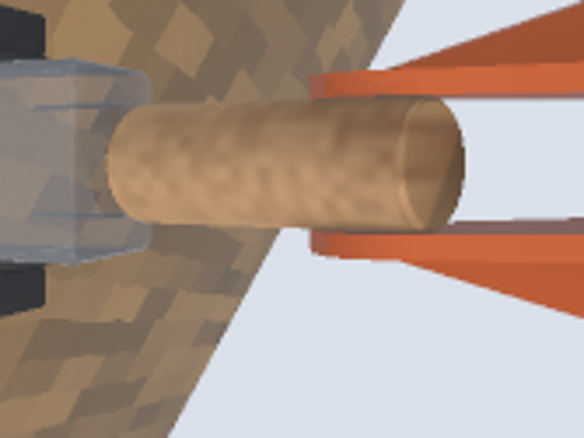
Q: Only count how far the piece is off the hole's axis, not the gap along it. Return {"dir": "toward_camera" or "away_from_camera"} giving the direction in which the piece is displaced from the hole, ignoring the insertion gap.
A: {"dir": "toward_camera"}
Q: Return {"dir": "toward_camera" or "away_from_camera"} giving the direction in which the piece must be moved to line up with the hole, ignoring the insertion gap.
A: {"dir": "away_from_camera"}
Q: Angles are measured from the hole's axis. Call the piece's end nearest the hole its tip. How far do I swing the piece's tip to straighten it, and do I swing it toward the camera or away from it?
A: 13.4°, toward the camera
